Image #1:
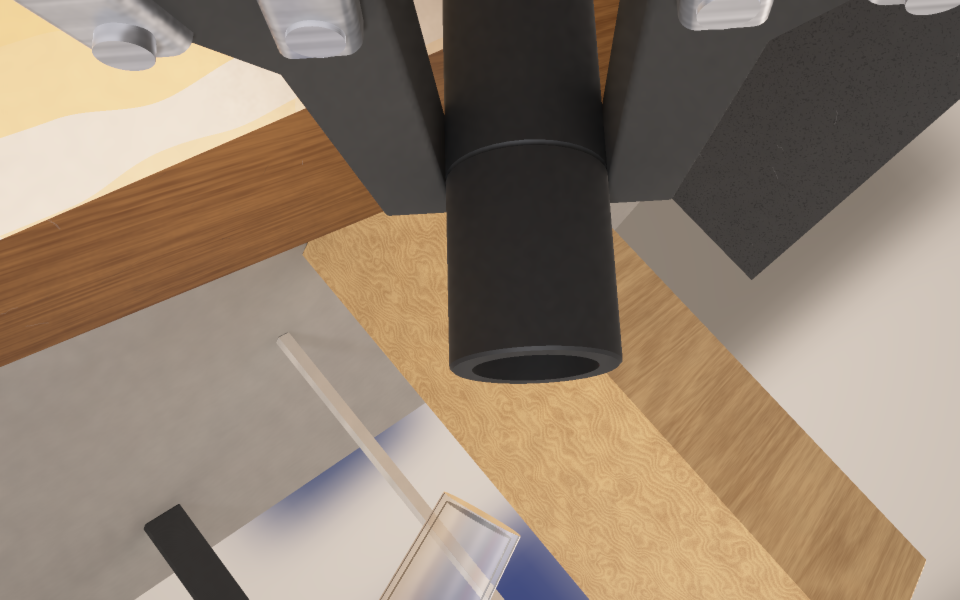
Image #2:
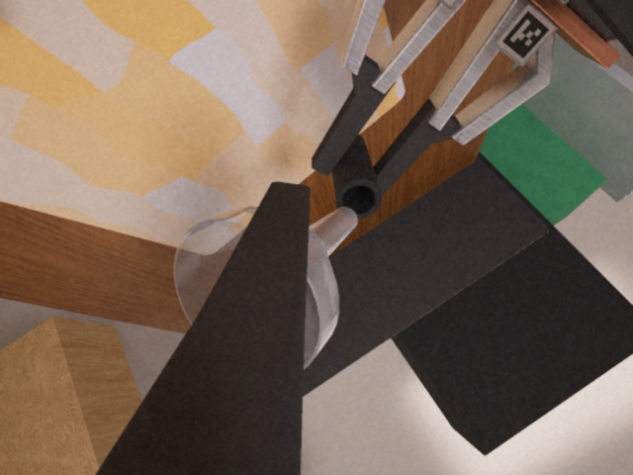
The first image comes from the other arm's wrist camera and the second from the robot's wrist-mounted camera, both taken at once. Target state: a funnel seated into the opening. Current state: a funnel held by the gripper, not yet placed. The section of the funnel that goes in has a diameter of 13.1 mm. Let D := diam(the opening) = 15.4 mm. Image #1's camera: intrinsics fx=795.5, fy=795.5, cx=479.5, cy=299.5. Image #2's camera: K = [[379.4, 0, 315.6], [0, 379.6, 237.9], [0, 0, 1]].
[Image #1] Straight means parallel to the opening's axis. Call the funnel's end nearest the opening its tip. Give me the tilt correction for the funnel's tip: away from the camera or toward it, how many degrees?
Away from the camera, 4°
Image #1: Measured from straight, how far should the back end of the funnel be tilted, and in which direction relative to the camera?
4°, toward the camera
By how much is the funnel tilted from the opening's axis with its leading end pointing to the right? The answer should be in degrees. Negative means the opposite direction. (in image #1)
31
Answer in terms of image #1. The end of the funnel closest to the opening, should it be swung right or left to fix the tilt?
It should be swung left.
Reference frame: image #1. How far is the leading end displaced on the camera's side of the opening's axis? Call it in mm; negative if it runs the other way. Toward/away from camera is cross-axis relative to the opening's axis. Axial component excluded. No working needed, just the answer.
-2.9
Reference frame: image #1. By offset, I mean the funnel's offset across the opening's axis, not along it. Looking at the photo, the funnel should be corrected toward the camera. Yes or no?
Yes
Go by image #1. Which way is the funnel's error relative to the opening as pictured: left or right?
Left
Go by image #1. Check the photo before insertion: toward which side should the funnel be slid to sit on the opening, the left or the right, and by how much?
The right, 7.1 mm
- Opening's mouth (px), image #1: (535, 368)
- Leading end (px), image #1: (481, 513)
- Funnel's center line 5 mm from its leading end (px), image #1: (461, 552)
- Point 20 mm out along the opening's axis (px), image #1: (544, 541)
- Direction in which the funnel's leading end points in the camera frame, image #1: [0.49, -0.86, 0.17]
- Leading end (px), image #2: (345, 218)
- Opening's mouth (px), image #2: (358, 200)
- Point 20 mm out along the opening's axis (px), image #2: (364, 226)
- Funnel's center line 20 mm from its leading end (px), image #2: (325, 235)
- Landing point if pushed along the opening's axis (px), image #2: (342, 197)
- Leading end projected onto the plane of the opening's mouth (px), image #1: (477, 375)
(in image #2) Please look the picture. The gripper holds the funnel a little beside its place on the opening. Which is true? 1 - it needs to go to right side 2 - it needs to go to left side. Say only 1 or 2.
1
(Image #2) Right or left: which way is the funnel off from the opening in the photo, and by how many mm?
Left, 7.0 mm
